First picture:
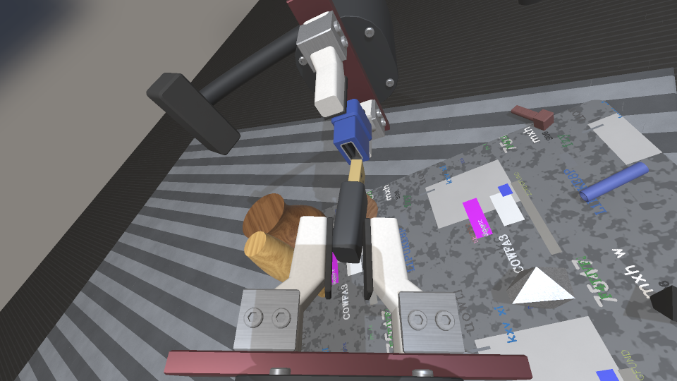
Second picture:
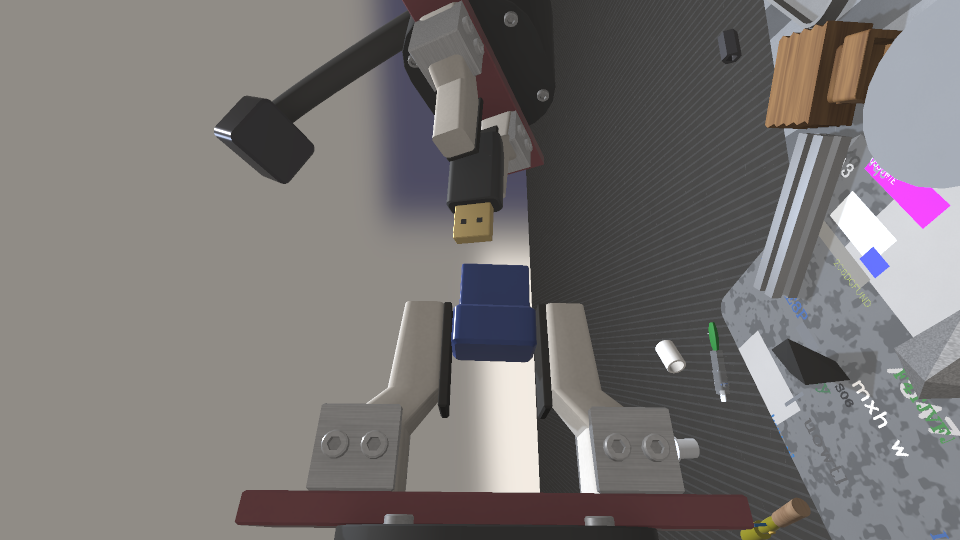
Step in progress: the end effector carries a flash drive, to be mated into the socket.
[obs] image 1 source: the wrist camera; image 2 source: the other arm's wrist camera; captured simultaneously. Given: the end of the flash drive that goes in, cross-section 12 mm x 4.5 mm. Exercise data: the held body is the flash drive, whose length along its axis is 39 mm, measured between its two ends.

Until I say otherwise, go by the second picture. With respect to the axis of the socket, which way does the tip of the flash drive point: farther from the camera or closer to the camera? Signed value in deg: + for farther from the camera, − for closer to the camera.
8
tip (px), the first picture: [358, 167]
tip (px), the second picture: [472, 239]
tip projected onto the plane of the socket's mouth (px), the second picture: [470, 283]
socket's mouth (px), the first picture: [351, 152]

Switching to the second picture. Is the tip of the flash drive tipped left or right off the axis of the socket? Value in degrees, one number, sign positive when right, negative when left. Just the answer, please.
-1

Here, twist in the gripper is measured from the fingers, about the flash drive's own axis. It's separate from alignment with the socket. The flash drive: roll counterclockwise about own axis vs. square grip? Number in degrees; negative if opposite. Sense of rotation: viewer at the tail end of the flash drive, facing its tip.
11

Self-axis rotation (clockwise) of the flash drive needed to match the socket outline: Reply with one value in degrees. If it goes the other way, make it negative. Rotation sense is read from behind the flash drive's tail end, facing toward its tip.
-16
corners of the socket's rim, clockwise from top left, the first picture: [340, 145], [351, 142], [362, 158], [352, 161]
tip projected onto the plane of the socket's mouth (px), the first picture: [358, 139]
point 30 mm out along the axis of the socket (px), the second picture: [496, 193]
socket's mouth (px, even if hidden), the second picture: [494, 273]
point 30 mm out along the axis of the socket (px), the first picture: [351, 207]
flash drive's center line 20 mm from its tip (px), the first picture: [352, 210]
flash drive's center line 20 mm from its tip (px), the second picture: [475, 186]

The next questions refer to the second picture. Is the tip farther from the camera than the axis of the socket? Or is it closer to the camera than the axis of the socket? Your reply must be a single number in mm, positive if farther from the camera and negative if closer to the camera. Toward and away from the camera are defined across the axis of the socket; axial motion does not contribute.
6.3

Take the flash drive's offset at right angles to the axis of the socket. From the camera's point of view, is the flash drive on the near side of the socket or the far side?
The far side.

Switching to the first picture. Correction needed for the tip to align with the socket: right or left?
left

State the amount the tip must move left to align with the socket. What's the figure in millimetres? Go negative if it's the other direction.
3.0

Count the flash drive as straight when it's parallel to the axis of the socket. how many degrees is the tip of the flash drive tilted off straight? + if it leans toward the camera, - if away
+4°
